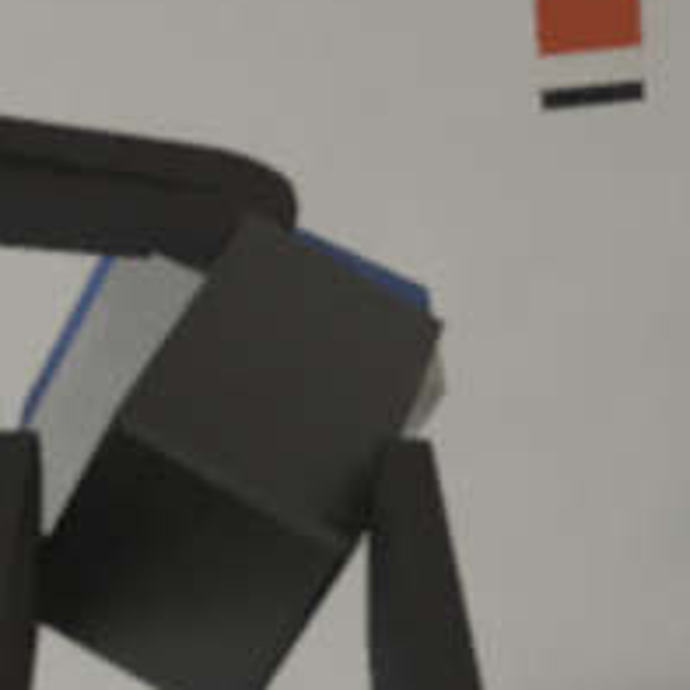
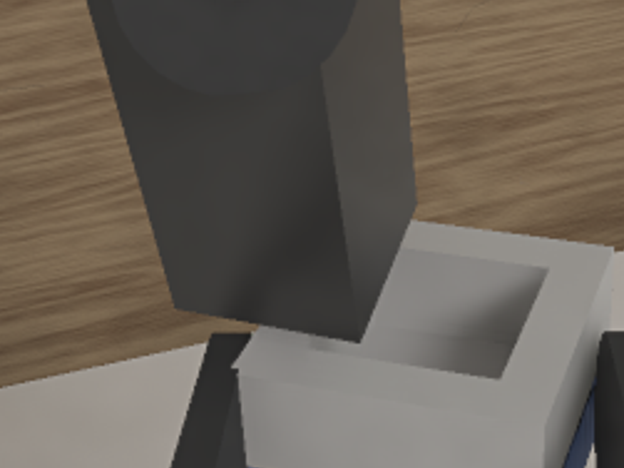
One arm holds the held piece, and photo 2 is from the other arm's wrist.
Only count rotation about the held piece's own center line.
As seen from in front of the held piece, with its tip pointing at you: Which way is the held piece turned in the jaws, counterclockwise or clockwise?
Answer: Counterclockwise

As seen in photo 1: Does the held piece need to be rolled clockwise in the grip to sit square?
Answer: No
